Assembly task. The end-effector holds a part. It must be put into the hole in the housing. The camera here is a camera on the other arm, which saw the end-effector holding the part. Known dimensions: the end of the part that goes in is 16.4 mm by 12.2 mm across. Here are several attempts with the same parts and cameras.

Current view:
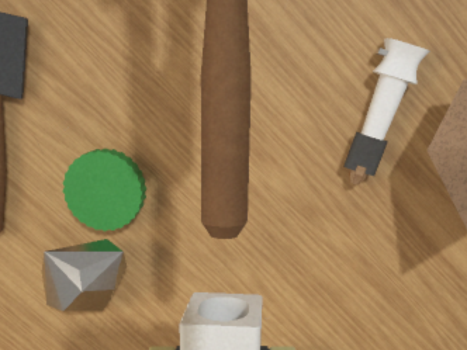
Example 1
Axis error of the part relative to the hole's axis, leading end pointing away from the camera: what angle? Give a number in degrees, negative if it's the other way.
0
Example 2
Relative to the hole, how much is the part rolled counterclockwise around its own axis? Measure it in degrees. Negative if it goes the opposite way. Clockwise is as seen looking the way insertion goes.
0
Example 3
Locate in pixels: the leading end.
(224,234)
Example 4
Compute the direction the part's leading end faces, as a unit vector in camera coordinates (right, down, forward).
[-0.01, 0.95, 0.31]

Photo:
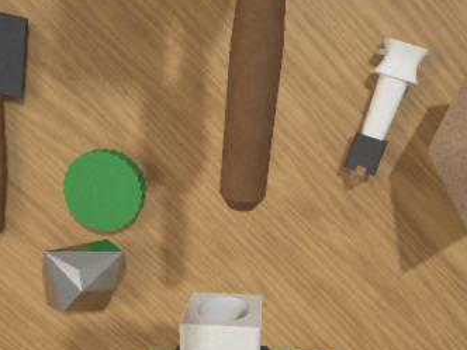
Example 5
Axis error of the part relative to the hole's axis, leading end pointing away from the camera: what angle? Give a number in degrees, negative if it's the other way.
14
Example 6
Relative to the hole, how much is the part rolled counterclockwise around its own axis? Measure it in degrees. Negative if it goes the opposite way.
0
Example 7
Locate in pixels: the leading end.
(241,204)
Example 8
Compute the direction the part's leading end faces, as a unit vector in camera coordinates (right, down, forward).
[-0.07, 0.85, 0.53]

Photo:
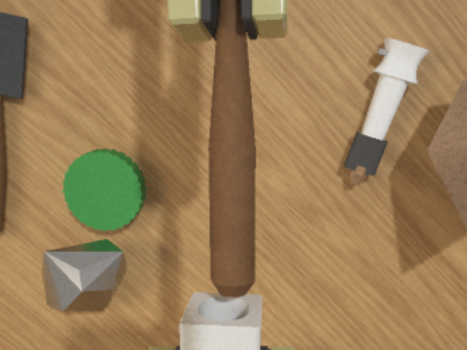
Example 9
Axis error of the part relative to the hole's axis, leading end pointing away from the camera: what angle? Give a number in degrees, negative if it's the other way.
-6
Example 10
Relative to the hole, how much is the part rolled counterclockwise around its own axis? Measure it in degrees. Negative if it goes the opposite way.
12
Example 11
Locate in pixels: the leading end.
(232,293)
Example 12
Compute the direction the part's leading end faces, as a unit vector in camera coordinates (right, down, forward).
[0.01, 0.98, 0.21]

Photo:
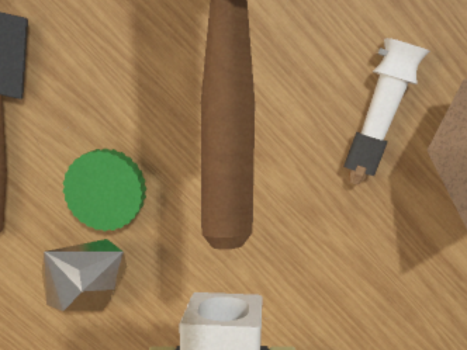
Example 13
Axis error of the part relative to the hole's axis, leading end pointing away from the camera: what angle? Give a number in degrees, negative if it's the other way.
-4
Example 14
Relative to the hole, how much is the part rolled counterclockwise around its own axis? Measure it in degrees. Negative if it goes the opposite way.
-35
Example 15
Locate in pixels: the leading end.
(227,246)
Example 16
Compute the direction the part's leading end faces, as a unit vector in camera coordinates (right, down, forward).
[0.00, 0.97, 0.24]

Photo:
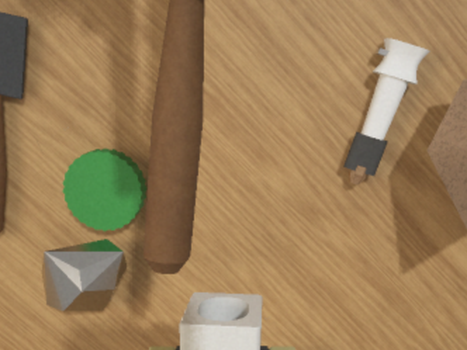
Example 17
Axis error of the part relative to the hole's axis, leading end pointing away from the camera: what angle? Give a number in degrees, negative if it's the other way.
1
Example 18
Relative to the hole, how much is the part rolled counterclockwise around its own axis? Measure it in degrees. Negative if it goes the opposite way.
0
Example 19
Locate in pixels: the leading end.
(166,268)
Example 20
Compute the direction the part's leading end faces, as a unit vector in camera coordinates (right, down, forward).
[-0.11, 0.94, 0.31]

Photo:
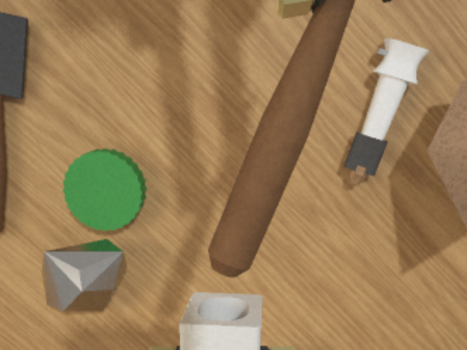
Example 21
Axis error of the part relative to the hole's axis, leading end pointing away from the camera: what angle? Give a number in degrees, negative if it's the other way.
2
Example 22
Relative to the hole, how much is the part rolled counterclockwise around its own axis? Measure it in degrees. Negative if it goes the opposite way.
3
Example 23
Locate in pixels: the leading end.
(224,269)
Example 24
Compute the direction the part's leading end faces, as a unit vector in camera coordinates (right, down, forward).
[-0.37, 0.87, 0.32]

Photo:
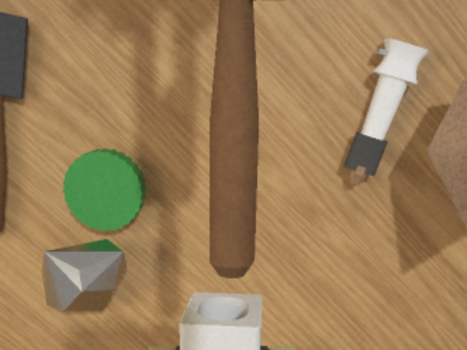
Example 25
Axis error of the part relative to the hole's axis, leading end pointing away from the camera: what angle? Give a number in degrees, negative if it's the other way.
0
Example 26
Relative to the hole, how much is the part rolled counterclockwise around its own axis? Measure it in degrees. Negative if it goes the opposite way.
-1
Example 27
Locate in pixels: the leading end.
(232,272)
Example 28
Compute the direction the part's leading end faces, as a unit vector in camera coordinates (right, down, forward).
[-0.01, 0.95, 0.32]

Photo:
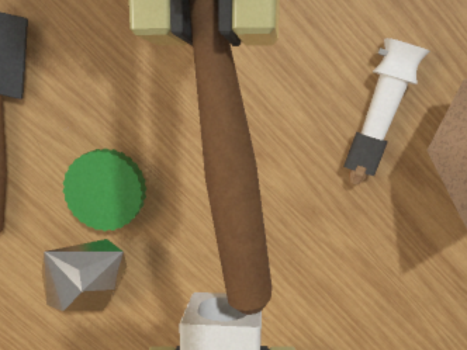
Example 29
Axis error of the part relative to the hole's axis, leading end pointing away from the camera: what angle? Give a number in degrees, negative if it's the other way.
15
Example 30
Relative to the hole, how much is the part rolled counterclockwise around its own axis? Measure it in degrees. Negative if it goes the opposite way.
-2
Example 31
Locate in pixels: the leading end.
(251,303)
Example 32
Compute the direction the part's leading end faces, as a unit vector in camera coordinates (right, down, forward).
[0.16, 0.83, 0.54]
